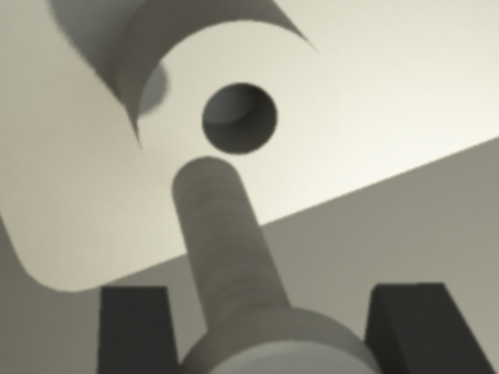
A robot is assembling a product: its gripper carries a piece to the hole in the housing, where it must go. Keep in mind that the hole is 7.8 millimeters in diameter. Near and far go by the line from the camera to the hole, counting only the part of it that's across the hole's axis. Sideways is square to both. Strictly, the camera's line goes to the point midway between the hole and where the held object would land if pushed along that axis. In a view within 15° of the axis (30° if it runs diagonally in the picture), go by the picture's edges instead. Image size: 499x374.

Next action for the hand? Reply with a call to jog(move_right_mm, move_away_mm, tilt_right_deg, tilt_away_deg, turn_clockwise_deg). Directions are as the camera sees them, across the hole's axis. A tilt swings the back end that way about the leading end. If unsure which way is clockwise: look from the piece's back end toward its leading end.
jog(6.0, 0.2, 3, 2, 0)
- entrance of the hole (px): [239, 119]
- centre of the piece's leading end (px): [207, 189]
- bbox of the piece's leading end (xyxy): [171, 156, 243, 222]
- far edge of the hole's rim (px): [256, 150]
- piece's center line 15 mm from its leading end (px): [232, 267]
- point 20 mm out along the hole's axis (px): [292, 206]
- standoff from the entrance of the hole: 11 mm
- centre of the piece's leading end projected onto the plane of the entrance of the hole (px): [185, 144]
